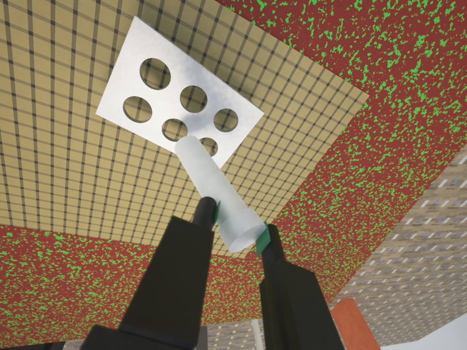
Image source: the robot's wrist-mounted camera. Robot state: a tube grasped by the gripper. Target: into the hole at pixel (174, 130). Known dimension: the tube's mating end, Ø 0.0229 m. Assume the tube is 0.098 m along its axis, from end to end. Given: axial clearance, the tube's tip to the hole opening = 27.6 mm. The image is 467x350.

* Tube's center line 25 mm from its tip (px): [198, 164]
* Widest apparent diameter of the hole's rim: 27 px
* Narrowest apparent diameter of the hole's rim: 23 px
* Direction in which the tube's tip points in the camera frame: [-0.52, -0.67, 0.54]
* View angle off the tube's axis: 43 degrees
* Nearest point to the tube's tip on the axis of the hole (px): [171, 144]
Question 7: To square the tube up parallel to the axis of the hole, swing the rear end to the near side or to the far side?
Near side
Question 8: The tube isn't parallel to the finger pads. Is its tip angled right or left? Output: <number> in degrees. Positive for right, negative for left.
-40
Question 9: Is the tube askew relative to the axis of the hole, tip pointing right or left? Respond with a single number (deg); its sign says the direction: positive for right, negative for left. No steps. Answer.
-26
